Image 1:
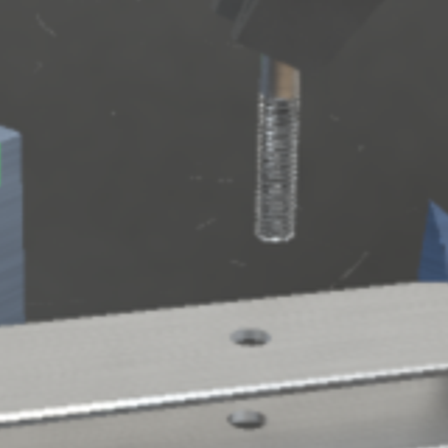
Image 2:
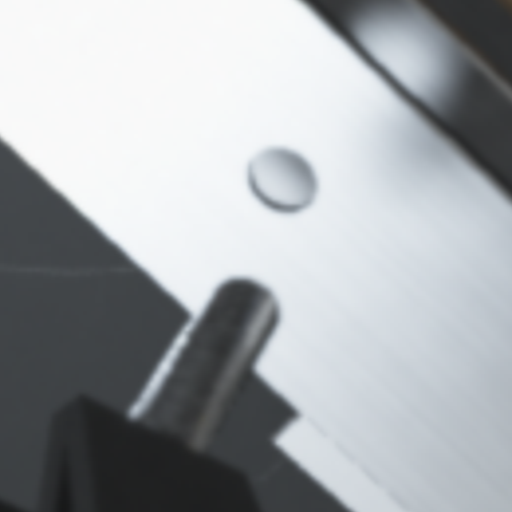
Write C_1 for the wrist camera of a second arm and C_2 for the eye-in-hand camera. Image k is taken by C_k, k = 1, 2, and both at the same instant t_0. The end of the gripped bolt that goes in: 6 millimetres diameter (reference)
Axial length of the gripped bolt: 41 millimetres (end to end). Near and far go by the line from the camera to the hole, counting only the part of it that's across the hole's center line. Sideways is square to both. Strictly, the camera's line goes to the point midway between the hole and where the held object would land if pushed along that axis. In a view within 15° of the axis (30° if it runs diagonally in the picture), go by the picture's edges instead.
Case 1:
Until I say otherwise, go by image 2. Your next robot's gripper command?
Shift the gripped bolt 3.2 mm left and 0.9 mm toward the camera. Then slide it straight in.
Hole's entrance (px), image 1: (250, 337)
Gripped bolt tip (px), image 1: (274, 234)
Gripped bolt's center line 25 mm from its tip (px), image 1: (279, 74)
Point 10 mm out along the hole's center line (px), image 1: (252, 277)
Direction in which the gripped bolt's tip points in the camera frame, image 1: [-0.02, 0.89, 0.46]
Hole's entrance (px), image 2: (282, 180)
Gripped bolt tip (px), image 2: (246, 307)
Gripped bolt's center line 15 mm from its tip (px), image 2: (185, 406)
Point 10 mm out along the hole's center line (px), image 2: (244, 235)
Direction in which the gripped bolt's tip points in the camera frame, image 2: [0.33, -0.44, 0.84]
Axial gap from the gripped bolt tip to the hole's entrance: 16.9 mm
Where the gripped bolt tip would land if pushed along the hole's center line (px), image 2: (308, 209)
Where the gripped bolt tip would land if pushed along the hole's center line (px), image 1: (271, 335)
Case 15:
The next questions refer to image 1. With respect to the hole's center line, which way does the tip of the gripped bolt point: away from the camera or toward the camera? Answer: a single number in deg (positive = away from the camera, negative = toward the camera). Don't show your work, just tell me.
-2
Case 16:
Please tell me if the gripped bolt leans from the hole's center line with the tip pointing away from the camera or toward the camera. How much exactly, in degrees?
Toward, 2°
